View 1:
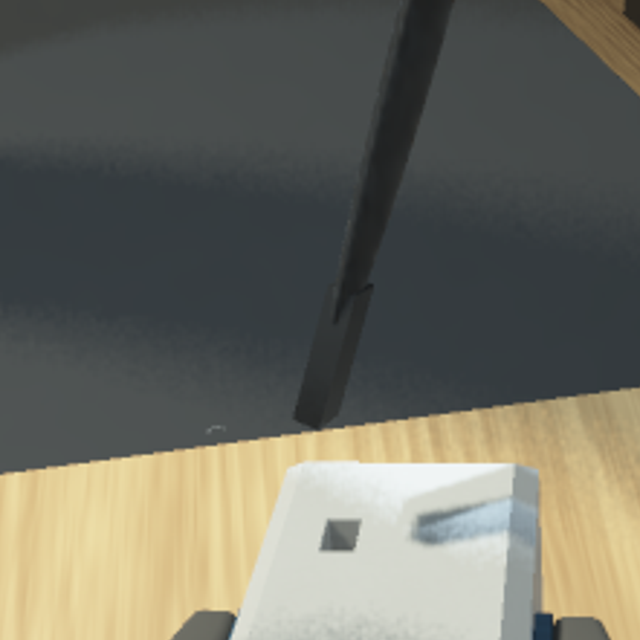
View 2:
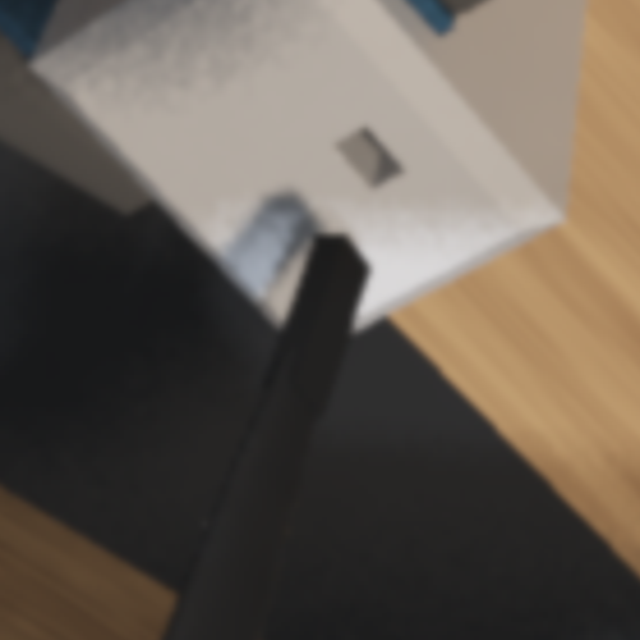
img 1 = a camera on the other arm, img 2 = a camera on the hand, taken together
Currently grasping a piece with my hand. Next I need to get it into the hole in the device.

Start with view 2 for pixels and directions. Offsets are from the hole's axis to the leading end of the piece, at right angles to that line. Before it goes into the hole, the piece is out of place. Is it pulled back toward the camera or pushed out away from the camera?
Pulled back
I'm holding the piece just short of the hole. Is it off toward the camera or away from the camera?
It's off toward the camera.
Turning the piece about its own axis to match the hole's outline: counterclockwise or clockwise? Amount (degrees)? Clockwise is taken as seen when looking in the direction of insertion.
15 degrees counterclockwise
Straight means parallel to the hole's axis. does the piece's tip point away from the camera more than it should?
no
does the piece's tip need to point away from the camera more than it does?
yes
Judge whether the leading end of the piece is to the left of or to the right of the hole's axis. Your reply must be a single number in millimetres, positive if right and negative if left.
-0.3
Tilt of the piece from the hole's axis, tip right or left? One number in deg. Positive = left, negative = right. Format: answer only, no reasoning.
-5
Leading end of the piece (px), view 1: [315, 417]
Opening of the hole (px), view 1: [341, 534]
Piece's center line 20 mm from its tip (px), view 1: [371, 211]
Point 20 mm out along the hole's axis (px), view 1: [321, 351]
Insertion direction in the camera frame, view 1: [0.05, 0.90, 0.44]
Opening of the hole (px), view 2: [368, 159]
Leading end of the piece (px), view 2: [344, 250]
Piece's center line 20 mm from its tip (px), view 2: [264, 486]
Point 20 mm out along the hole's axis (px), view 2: [332, 319]
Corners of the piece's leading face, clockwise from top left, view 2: [314, 233], [346, 231], [373, 267], [341, 269]
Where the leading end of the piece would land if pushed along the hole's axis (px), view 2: [368, 143]
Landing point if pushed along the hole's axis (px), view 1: [329, 542]
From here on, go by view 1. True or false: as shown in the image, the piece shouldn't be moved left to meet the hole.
True
